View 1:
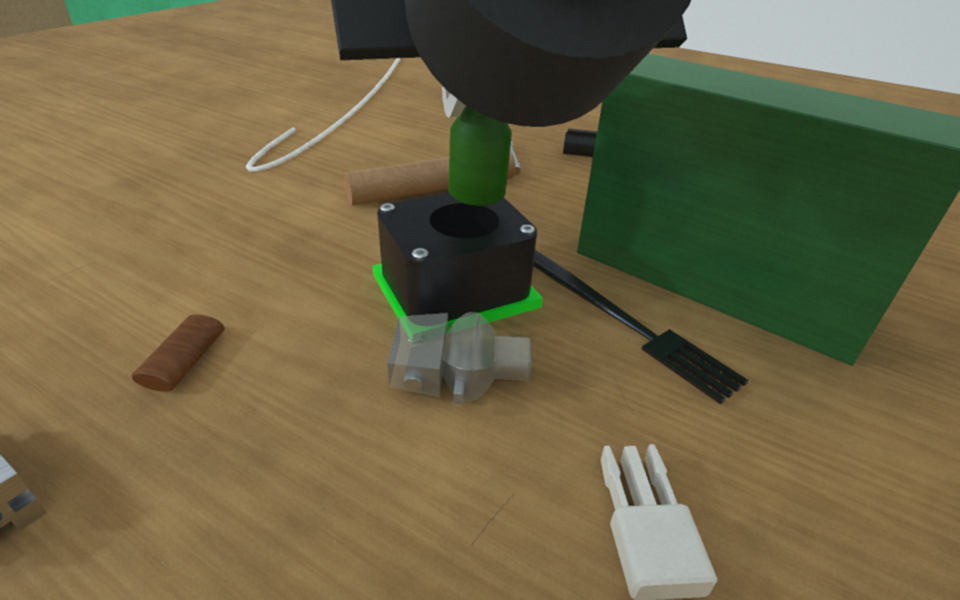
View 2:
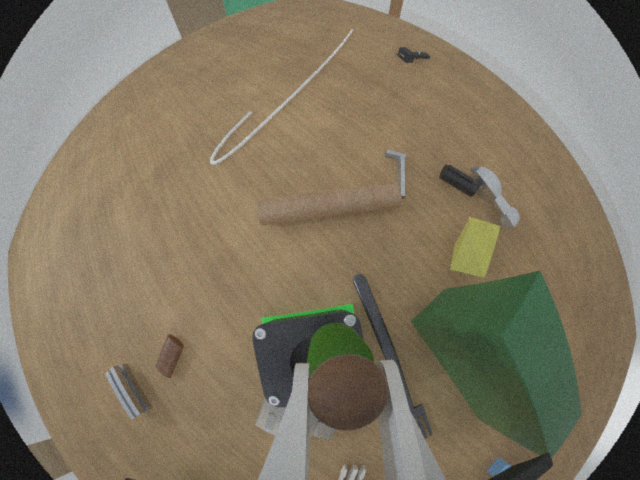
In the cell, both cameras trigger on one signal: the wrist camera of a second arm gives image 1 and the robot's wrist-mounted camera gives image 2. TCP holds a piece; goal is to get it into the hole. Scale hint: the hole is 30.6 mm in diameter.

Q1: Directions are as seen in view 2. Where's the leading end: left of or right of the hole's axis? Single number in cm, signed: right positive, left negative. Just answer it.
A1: 0.86

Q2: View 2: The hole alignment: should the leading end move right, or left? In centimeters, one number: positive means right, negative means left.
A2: -0.86

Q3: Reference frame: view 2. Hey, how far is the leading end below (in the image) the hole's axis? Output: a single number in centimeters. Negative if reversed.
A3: -1.08

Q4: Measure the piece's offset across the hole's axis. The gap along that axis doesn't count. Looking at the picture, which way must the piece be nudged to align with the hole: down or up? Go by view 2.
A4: Down

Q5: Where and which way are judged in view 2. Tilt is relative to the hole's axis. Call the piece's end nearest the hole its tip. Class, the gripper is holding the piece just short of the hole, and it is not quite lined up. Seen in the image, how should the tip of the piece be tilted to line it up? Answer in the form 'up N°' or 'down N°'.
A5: down 4°
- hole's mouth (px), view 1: (464, 219)
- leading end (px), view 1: (477, 190)
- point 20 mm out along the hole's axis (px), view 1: (465, 177)
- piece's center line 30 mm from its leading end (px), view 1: (481, 126)
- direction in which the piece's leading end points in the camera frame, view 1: [-0.05, 0.75, 0.65]
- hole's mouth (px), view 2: (318, 363)
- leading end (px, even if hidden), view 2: (335, 347)
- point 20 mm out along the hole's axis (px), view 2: (318, 375)
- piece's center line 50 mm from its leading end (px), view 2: (347, 391)
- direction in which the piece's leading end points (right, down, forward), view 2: [0.00, 0.20, 0.98]
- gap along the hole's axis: 0.76 cm
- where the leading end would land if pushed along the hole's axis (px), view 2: (334, 344)
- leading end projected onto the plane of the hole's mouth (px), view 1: (476, 206)

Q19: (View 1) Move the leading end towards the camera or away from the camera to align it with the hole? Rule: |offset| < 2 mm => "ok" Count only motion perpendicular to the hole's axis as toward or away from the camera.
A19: towards
